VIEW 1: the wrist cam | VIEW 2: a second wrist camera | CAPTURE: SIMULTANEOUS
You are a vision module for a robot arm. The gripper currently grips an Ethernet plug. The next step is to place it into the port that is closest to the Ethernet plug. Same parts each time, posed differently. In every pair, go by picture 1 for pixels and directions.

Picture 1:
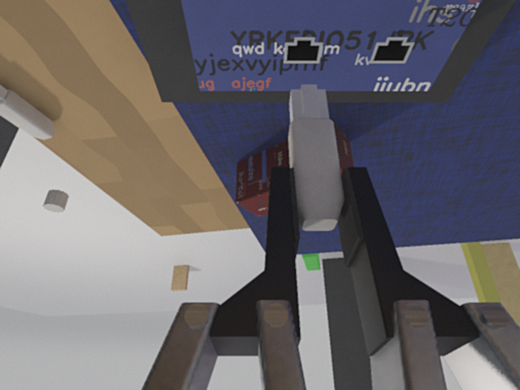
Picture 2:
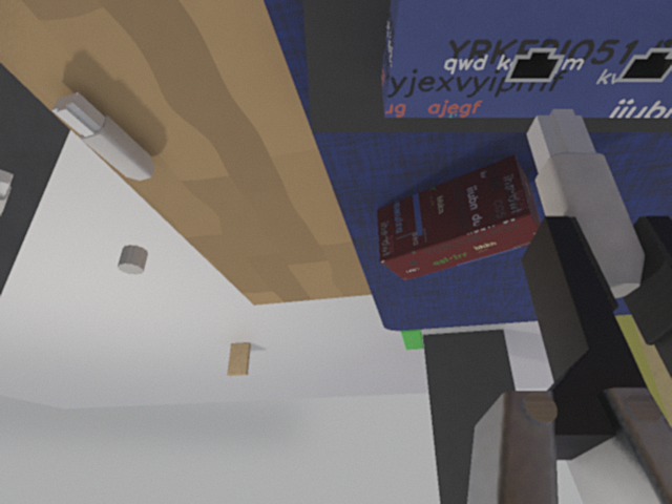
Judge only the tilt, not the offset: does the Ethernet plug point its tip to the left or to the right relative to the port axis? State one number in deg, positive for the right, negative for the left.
0
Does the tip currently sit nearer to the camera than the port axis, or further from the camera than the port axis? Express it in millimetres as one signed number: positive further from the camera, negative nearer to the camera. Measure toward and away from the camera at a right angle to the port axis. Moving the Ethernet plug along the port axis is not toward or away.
0.0
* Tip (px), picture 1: x=306, y=96
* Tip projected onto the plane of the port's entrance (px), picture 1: x=302, y=53

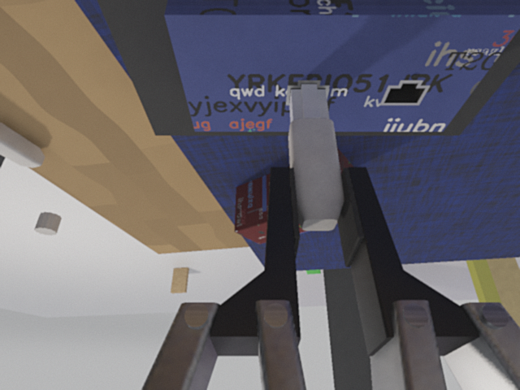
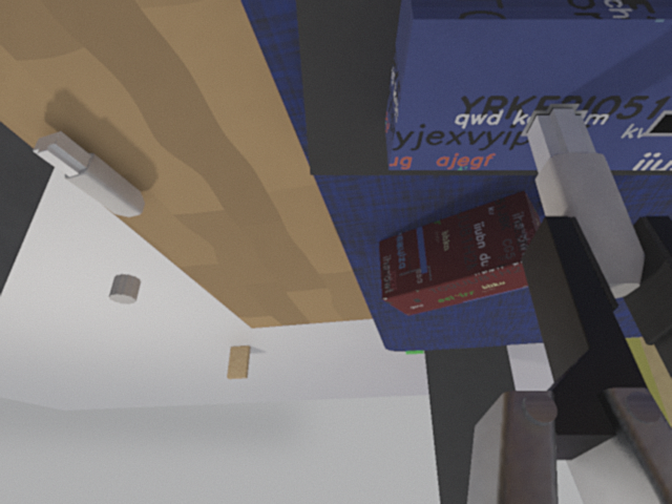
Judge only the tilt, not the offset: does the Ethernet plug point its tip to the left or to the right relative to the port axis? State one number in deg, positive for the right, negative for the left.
0
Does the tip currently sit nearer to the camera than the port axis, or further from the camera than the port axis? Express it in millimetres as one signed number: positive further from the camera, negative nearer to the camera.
0.0
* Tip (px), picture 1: x=306, y=96
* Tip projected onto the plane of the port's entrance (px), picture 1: x=306, y=95
